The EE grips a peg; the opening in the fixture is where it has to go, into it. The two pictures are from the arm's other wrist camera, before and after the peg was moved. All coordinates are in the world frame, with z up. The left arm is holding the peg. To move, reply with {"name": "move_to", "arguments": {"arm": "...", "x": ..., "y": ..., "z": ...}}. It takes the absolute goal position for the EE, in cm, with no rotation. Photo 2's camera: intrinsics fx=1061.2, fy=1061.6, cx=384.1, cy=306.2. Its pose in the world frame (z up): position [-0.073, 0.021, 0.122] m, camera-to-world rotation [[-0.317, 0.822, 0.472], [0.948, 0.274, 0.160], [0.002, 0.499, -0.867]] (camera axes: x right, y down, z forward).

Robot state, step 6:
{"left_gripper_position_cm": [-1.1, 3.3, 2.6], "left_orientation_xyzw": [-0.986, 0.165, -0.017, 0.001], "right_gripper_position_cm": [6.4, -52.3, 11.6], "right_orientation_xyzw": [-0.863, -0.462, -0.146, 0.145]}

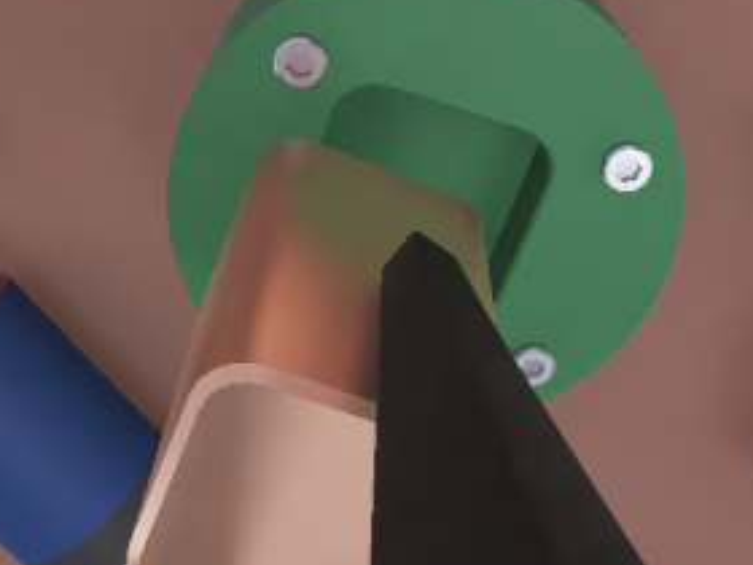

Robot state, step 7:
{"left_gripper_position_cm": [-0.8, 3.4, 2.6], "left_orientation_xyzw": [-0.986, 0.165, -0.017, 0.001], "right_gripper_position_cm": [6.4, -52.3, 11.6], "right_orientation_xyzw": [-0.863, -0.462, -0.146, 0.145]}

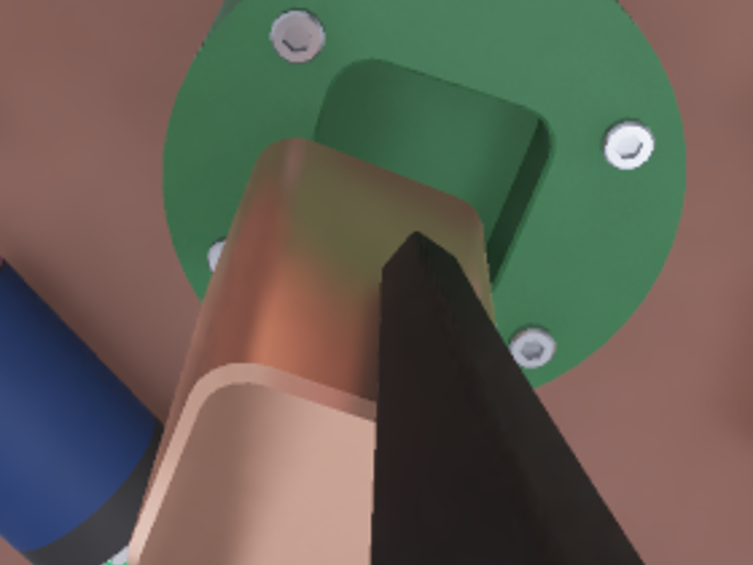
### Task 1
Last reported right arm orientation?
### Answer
[-0.863, -0.462, -0.146, 0.145]
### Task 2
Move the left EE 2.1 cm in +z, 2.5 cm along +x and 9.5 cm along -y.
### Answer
{"name": "move_to", "arguments": {"arm": "left", "x": 1.7, "y": -6.1, "z": 4.7}}
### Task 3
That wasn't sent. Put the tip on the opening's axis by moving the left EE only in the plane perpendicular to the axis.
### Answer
{"name": "move_to", "arguments": {"arm": "left", "x": -1.7, "y": 4.2, "z": 2.6}}
